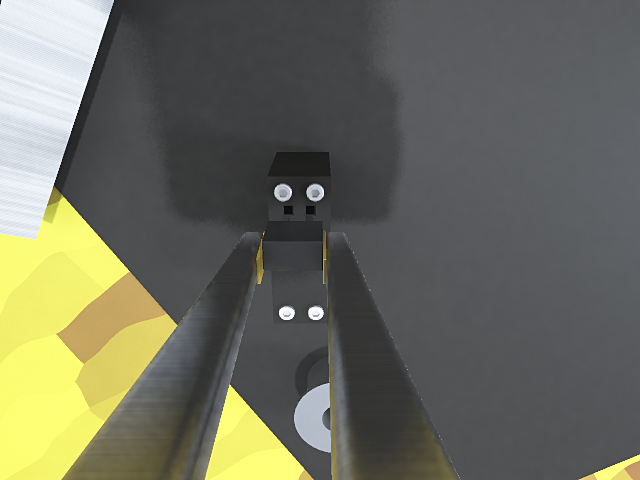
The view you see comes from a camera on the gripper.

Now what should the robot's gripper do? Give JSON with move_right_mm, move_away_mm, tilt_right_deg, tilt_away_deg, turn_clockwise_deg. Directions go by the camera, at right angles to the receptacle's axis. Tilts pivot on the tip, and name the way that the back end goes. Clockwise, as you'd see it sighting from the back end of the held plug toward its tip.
{"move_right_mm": 0.2, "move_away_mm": 0.1, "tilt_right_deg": 0, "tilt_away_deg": 0, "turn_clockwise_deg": 0}
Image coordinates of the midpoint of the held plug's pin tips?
(297, 218)
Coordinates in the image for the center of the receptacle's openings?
(299, 210)
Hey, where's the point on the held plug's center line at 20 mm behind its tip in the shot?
(294, 241)
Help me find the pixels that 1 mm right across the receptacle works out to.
2.8
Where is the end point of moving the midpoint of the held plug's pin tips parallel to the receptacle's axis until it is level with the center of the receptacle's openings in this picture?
(298, 210)
